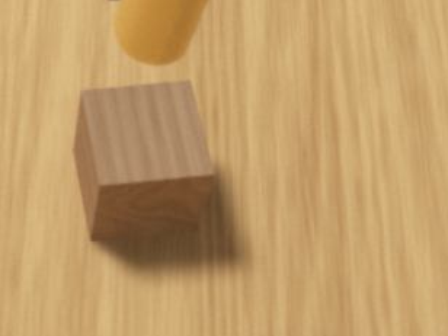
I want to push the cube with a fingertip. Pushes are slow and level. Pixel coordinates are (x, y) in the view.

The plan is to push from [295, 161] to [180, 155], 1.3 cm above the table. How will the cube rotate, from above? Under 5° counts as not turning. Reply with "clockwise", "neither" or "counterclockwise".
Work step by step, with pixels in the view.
In the view, it goes mostly left.
The center of mass is at [139, 161]. Projected to the push's height, it's at [141, 154].
The push's line passes through the center of mass.
Pushing left, through the center of mass, slides it with almost no turn.
Answer: neither
